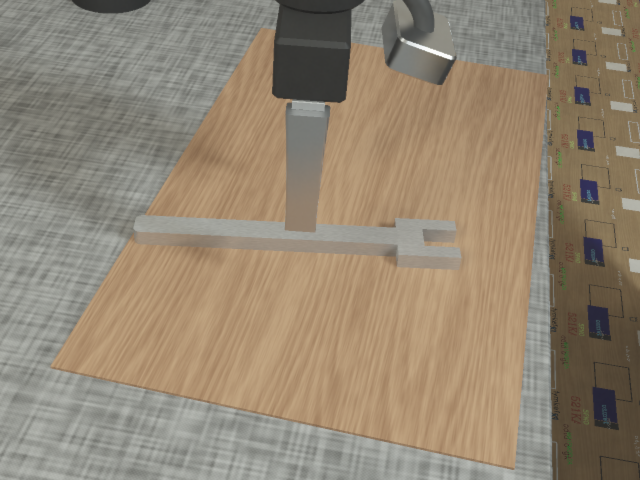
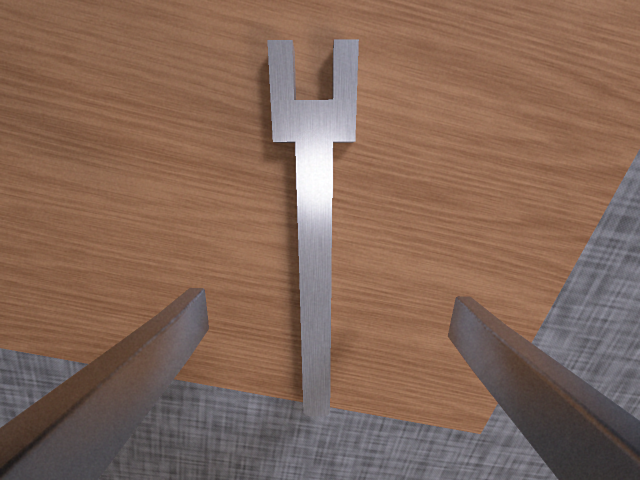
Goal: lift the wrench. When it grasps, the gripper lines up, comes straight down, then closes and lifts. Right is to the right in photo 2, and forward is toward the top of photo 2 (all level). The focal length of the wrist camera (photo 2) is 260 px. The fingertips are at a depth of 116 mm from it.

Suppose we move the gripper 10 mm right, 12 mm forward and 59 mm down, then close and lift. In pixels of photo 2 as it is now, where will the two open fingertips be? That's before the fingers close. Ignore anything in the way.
(259, 243) and (426, 249)

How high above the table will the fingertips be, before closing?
7 mm

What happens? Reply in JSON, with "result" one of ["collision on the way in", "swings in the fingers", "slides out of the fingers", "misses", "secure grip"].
{"result": "secure grip"}

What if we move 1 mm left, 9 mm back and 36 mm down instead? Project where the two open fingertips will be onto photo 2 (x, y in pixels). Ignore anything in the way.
(233, 289) and (418, 295)

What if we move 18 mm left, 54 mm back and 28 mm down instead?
(208, 361) and (386, 367)

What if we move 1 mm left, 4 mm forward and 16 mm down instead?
(216, 284) and (435, 291)

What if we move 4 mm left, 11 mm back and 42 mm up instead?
(138, 419) and (499, 429)
